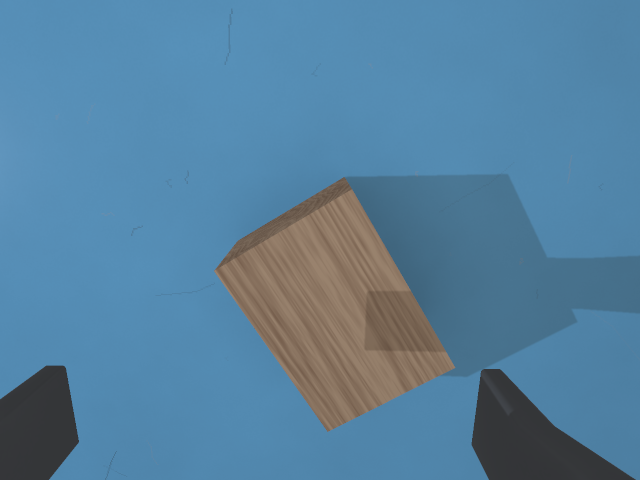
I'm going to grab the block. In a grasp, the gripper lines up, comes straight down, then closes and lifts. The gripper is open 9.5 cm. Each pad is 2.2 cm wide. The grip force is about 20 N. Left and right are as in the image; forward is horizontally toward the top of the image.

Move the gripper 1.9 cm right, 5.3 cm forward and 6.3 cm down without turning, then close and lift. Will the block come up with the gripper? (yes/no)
no
